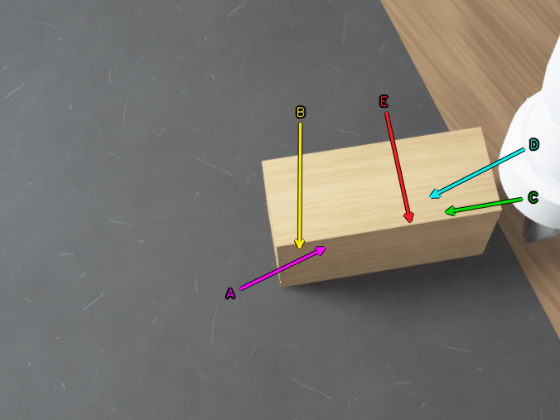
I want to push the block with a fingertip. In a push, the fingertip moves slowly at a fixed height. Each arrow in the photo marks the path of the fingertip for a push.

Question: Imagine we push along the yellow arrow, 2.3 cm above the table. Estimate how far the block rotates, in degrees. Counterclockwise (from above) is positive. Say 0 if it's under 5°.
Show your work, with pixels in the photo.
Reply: The push goes from [300, 123] to [299, 247].
In the photo, it goes mostly down.
The center of mass is at [377, 209]. Projected to the push's height, it's at [376, 217].
The push's line passes left of the center of mass.
Pushing down, left of the center of mass, turns it counterclockwise.
Answer: 37
